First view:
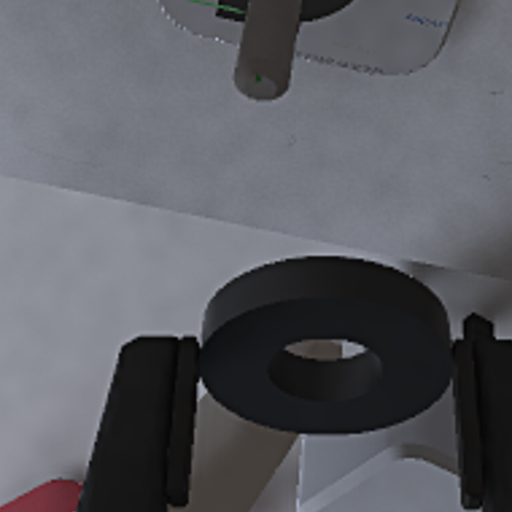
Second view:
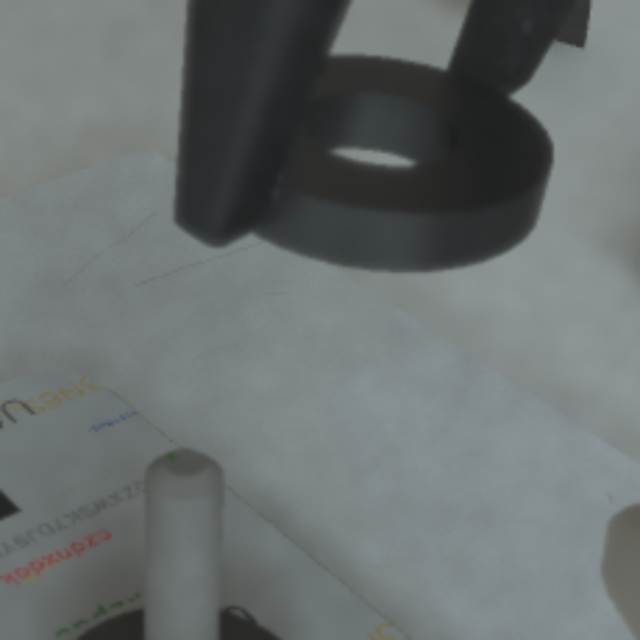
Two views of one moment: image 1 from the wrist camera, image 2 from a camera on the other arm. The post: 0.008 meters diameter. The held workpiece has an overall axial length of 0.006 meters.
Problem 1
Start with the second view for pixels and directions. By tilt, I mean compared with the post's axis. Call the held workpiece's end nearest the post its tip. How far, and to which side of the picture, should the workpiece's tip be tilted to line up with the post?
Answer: 5° to the right
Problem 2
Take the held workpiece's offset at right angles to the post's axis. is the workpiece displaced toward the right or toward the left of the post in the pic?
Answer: toward the right
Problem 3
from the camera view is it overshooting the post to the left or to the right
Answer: to the right
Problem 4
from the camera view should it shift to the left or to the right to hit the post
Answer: to the left
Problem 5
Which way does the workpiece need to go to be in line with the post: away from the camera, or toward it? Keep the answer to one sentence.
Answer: It needs to go toward the camera.
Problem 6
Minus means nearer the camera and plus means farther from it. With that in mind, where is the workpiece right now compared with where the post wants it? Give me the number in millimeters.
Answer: +2.5 mm
